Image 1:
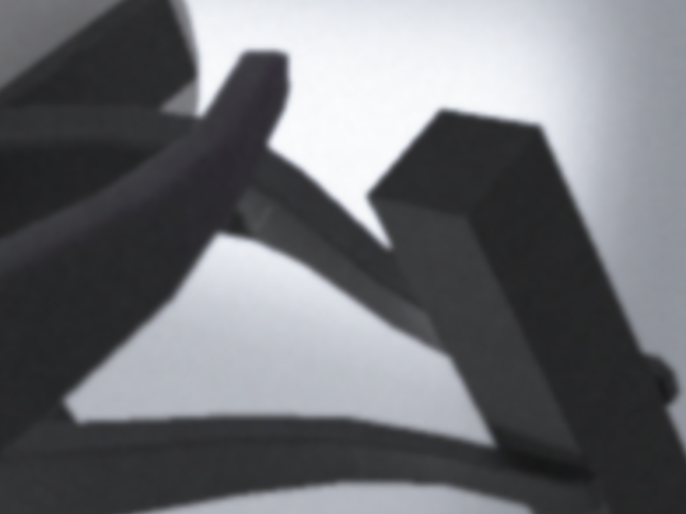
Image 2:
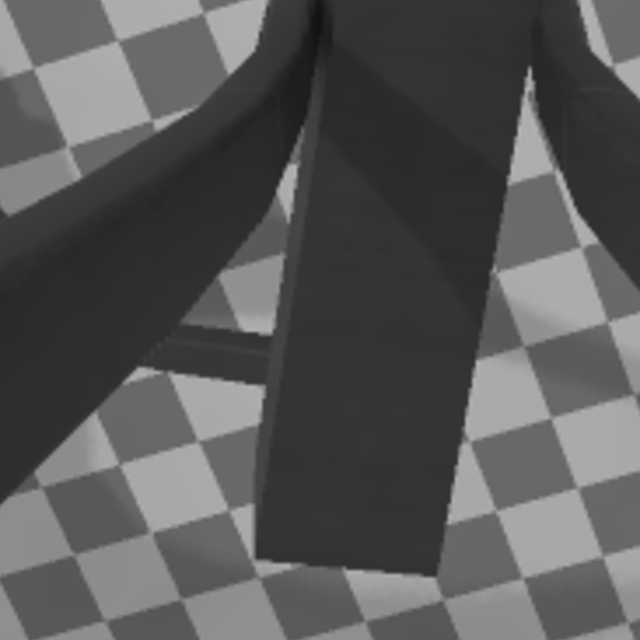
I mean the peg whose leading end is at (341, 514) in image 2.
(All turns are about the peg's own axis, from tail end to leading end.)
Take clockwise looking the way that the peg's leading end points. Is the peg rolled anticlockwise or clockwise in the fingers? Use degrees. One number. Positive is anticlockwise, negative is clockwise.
5
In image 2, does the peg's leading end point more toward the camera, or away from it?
away
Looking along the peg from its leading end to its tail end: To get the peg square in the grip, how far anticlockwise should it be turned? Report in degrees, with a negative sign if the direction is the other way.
5
